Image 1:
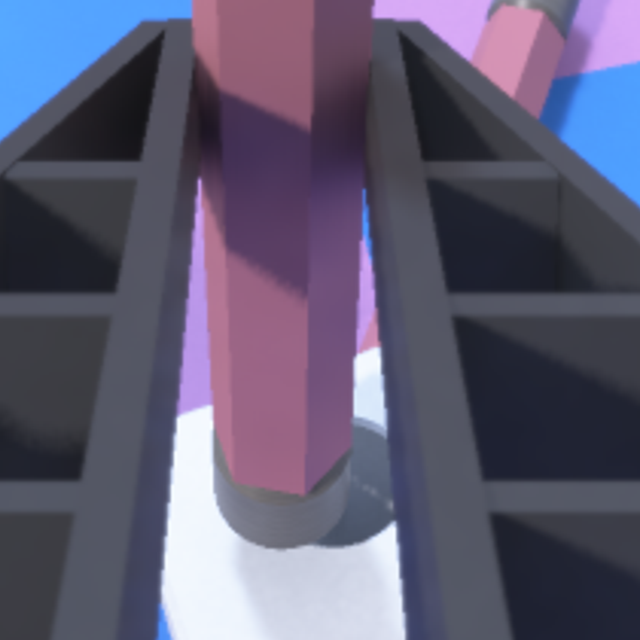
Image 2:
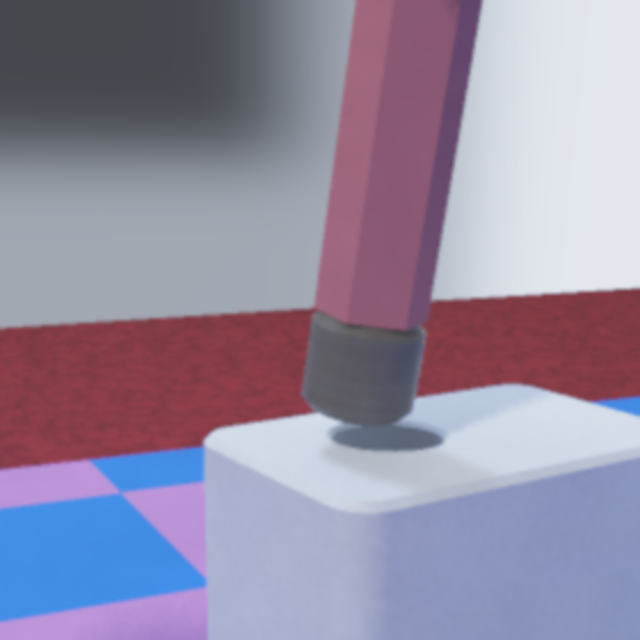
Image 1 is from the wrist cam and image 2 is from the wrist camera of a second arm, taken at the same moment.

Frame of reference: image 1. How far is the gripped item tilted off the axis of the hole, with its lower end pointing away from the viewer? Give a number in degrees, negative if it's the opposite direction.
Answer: 6.2
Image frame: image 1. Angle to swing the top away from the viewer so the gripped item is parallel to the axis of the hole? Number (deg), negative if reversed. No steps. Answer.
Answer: 6.2
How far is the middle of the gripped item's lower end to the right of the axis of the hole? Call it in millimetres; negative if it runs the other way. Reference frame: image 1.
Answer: -4.5
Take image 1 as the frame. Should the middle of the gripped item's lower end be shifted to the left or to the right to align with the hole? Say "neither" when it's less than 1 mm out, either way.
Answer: Right
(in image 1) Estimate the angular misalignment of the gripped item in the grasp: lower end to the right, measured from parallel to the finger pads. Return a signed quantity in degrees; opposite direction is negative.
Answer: 0.0
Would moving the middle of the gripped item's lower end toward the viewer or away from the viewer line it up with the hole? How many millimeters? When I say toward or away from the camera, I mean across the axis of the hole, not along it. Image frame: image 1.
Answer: Away, 2.1 mm
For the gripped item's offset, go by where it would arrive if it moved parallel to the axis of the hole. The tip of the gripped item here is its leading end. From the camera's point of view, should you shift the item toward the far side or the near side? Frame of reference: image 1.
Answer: The far side
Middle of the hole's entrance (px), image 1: (338, 480)
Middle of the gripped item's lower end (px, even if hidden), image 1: (281, 491)
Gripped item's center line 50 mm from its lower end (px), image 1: (281, 98)
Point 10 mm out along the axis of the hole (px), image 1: (326, 407)
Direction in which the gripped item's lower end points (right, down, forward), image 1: [0.00, 0.68, 0.74]
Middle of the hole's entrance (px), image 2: (387, 434)
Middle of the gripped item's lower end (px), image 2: (355, 410)
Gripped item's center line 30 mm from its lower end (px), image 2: (408, 70)
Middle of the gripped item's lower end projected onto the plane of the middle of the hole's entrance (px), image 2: (355, 444)
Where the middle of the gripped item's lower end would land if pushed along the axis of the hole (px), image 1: (286, 514)
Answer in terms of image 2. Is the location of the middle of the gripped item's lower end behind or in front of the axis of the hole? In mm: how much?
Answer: In front, 3.9 mm
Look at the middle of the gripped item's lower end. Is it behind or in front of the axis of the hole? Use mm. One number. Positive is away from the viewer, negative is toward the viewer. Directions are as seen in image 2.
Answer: -3.9
